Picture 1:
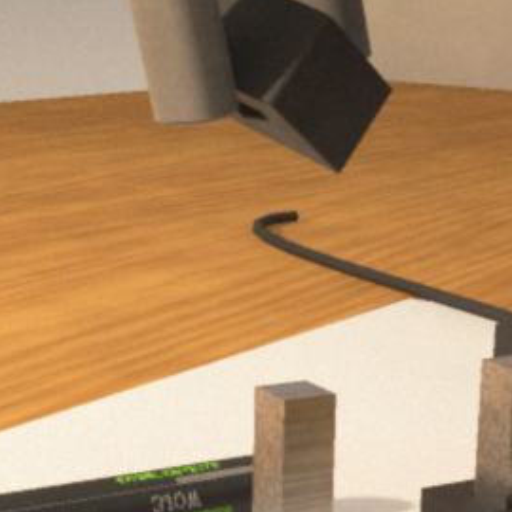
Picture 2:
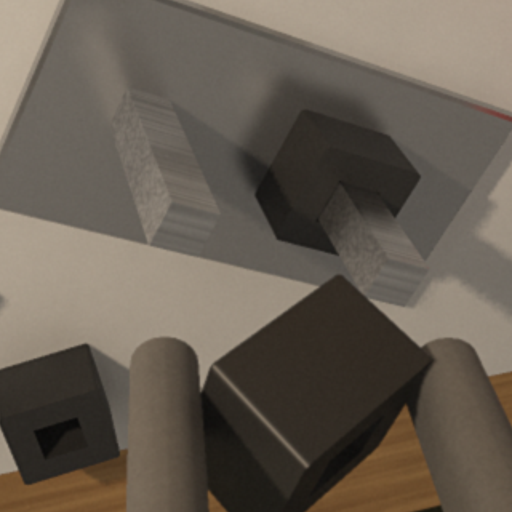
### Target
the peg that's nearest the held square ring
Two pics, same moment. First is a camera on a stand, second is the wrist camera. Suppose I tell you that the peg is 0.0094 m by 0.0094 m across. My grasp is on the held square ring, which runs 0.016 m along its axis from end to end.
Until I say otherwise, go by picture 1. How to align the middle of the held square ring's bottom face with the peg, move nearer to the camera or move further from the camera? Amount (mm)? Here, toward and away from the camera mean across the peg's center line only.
5.1 mm nearer
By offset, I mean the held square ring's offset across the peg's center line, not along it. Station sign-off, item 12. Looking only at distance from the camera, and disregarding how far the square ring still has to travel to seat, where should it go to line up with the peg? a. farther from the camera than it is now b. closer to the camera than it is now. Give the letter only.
b
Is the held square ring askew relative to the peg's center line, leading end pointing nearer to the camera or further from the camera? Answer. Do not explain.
nearer
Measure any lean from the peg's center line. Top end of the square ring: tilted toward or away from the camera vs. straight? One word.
away
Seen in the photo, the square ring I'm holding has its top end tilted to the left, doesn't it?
No
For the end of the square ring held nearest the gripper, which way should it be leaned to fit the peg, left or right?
left
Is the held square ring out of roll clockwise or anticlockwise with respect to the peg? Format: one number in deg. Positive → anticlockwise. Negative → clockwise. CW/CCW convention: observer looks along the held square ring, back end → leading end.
23
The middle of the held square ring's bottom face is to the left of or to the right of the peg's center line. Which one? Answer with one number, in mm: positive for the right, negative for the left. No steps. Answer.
-7.4
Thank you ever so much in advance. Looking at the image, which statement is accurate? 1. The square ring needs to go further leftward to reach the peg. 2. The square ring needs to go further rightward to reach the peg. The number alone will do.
2
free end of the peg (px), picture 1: [295, 390]
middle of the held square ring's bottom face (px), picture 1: [252, 114]
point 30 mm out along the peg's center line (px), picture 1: [299, 198]
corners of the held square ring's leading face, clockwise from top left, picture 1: [159, 50], [272, 107], [341, 176], [234, 120]
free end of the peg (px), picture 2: [184, 230]
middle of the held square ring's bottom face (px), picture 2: [258, 365]
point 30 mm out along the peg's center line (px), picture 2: [232, 353]
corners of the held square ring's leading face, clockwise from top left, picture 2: [209, 364], [341, 269], [297, 365], [176, 458]
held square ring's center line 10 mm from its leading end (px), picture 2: [313, 422]
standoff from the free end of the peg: 41.8 mm
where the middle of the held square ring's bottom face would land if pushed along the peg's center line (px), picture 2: [184, 186]
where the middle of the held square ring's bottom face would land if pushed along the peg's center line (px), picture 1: [248, 380]
